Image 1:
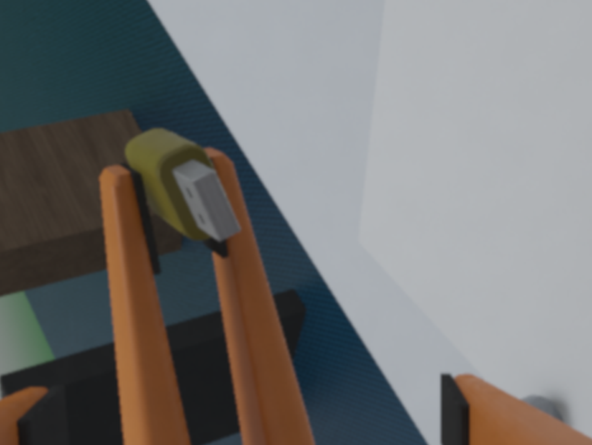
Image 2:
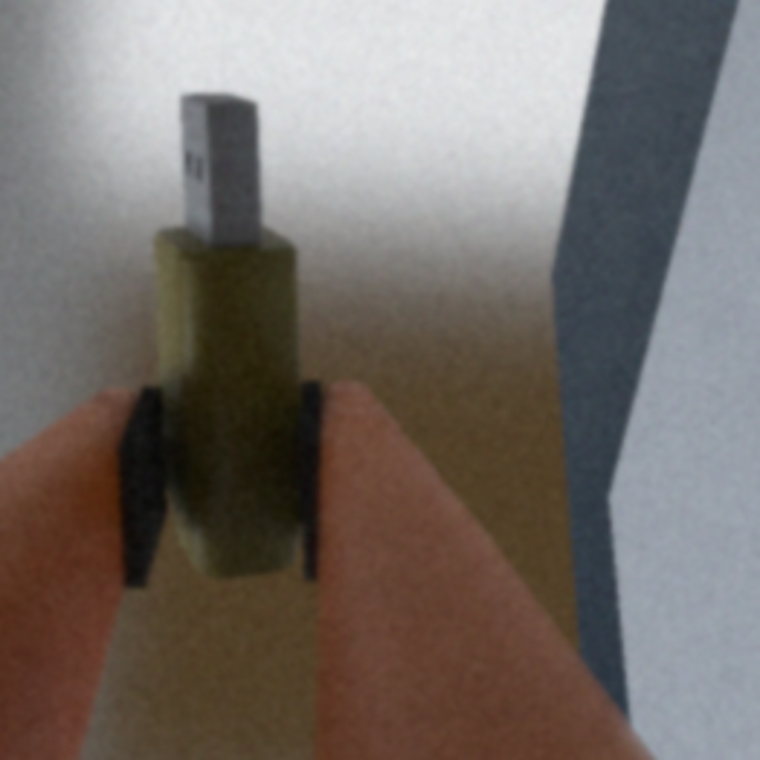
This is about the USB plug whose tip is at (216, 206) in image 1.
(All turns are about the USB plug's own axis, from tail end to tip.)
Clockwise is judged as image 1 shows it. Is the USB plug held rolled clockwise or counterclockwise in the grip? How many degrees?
counterclockwise, 15°
